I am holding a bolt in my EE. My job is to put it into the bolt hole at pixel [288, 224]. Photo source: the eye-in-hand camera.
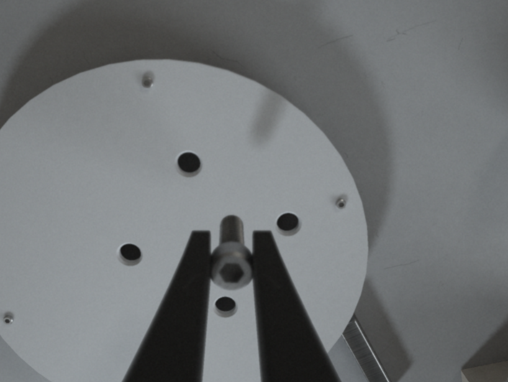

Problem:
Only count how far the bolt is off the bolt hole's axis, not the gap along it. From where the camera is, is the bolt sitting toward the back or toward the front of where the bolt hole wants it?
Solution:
front
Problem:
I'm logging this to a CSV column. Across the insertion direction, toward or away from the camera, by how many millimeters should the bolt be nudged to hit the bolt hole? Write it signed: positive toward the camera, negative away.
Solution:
-10.7
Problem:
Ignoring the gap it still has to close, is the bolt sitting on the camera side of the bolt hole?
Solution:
Yes
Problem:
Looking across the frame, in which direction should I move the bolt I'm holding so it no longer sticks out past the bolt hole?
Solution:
To the right.
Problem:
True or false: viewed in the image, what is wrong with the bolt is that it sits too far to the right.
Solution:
False
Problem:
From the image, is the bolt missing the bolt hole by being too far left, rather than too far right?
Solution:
Yes
